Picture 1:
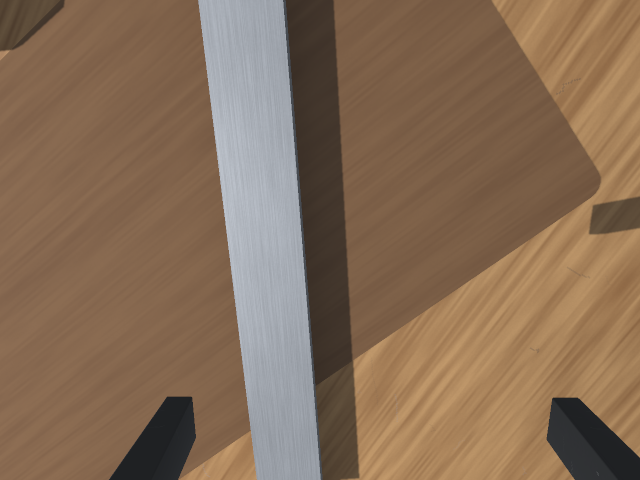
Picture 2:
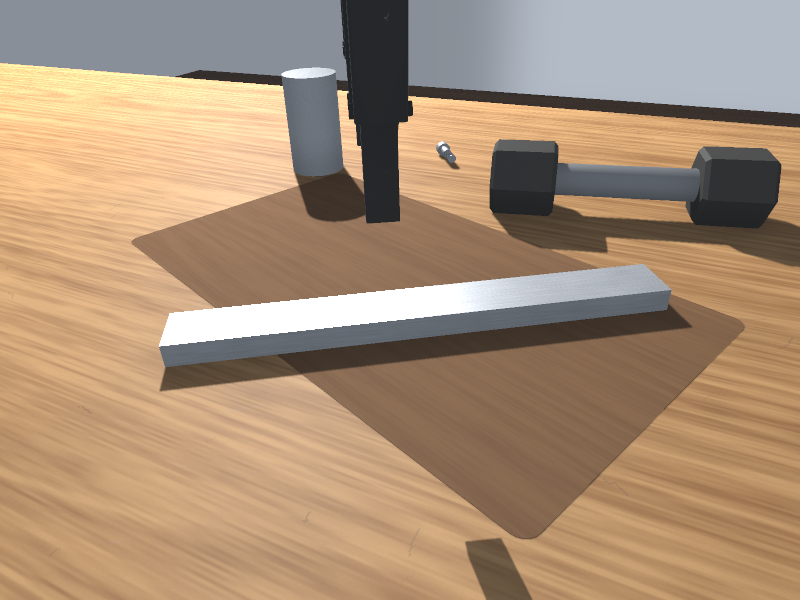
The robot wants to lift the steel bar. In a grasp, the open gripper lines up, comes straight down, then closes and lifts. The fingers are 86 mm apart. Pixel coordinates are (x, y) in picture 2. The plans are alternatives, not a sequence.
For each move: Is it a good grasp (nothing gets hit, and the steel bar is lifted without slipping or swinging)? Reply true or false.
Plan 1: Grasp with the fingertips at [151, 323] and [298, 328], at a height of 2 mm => false
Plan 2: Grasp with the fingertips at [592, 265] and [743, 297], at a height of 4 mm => false
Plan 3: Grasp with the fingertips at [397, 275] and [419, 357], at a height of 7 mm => true
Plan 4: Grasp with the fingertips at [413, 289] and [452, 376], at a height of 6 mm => true
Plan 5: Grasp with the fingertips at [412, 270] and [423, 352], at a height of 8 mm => true
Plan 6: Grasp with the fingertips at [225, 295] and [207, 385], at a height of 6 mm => false
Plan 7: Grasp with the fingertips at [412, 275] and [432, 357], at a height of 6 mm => true
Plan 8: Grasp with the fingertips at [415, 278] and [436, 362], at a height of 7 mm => true
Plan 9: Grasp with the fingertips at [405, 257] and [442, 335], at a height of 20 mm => false
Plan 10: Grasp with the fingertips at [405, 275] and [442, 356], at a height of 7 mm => true
